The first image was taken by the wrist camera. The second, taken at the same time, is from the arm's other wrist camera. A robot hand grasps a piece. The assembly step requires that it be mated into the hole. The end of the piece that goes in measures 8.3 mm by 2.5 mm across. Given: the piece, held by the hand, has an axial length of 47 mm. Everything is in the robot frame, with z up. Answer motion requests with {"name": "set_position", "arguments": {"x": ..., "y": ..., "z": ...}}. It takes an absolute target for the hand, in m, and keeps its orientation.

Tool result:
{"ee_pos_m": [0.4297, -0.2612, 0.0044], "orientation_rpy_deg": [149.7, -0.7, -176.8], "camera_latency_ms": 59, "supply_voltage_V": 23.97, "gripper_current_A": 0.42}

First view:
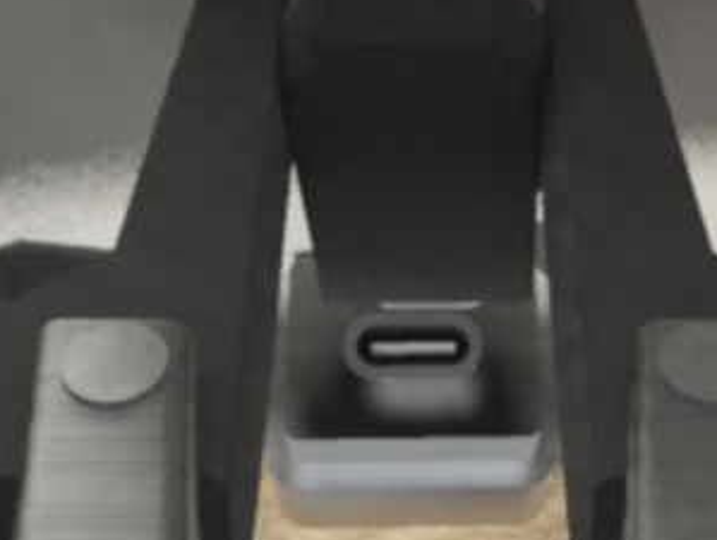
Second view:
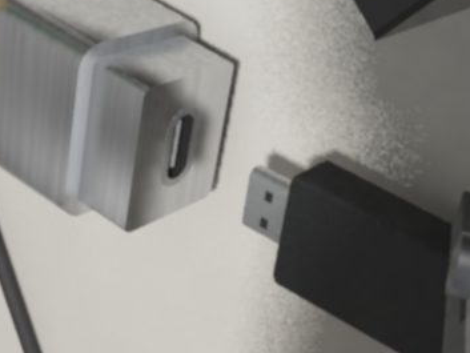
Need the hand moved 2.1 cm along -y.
{"name": "set_position", "arguments": {"x": 0.4297, "y": -0.2822, "z": 0.0044}}
